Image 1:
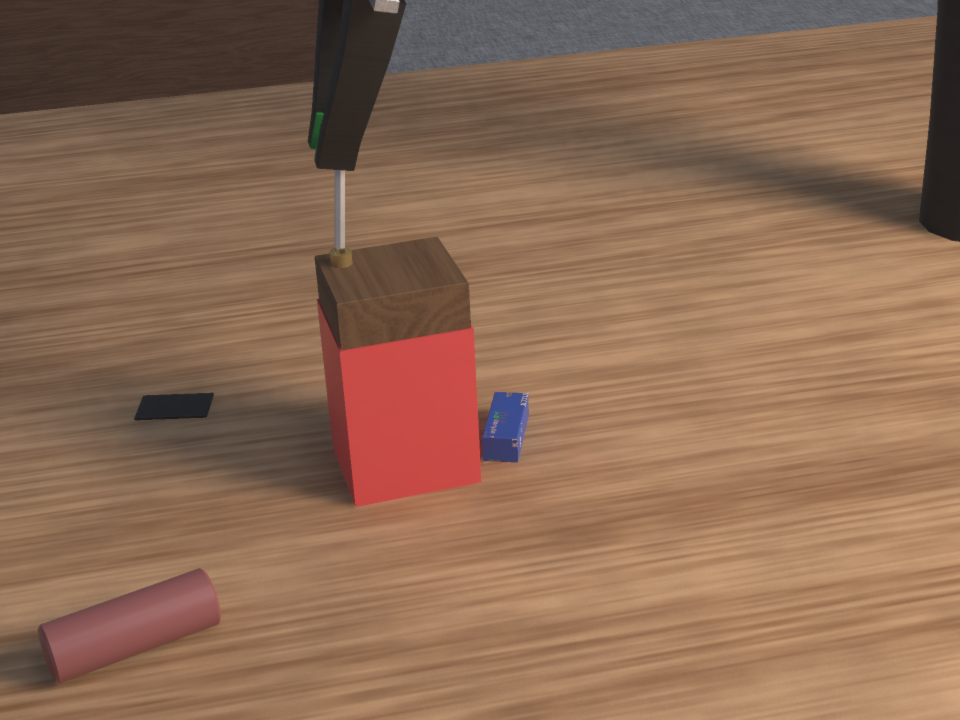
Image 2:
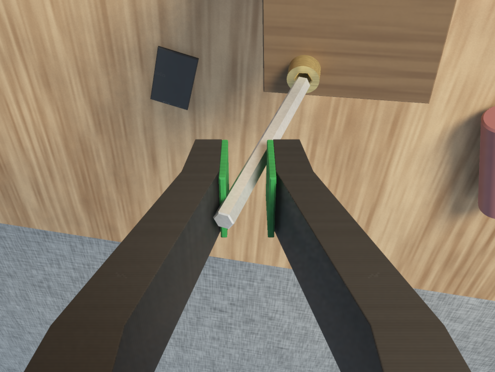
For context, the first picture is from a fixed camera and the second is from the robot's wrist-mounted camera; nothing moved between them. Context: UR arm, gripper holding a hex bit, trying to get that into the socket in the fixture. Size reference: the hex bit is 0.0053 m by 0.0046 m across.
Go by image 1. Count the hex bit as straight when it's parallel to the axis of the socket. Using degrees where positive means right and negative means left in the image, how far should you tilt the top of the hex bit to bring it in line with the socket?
-5°
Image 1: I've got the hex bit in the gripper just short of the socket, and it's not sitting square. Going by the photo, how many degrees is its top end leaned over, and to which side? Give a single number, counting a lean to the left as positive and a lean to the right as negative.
-5°
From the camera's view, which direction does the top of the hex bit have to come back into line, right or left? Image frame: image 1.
Left
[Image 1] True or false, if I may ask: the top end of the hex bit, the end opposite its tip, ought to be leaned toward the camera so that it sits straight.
True
